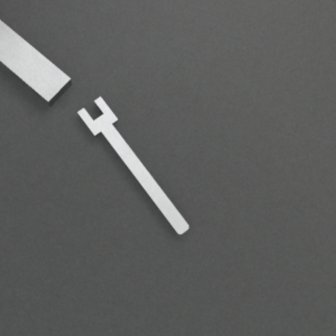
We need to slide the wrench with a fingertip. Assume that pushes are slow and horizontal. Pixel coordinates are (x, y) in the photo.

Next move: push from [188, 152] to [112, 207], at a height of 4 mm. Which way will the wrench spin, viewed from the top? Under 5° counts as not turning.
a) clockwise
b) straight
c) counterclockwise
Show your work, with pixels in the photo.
In the photo, it goes mostly left.
The center of mass is at [130, 160].
The push's line passes below the center of mass.
Pushing left, below the center of mass, turns it clockwise.
Answer: a
